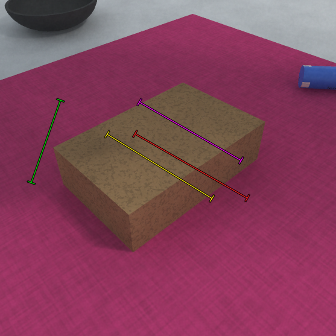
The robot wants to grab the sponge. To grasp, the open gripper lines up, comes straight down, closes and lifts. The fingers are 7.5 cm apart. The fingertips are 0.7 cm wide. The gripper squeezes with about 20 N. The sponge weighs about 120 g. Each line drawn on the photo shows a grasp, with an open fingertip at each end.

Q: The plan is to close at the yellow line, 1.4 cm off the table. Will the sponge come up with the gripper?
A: Yes
